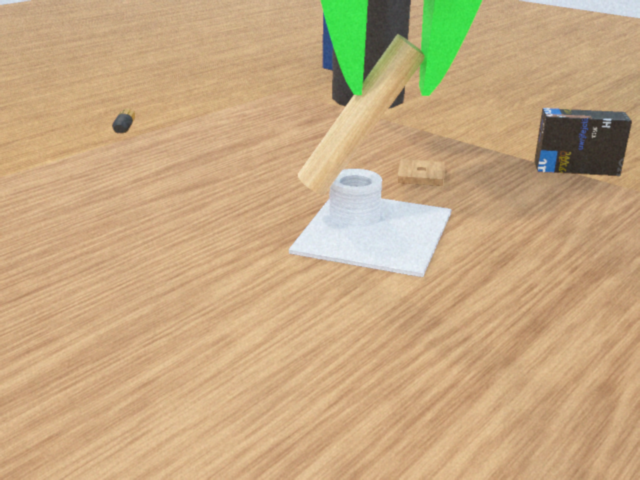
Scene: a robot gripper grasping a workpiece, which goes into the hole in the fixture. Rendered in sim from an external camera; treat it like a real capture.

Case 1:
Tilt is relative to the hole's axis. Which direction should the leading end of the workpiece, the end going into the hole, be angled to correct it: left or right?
right
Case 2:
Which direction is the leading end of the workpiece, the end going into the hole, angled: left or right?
left
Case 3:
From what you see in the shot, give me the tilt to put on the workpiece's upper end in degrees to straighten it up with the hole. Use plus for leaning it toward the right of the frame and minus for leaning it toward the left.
-34°
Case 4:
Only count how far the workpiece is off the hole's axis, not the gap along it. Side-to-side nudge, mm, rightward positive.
27.0 mm
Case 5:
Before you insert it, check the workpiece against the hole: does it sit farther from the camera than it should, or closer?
Closer
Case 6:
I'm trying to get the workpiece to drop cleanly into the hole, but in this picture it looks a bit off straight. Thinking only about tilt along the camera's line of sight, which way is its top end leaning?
Away from the camera
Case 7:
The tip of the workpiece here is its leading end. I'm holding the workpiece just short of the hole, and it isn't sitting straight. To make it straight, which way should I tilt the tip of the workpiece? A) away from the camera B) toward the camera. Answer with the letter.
A
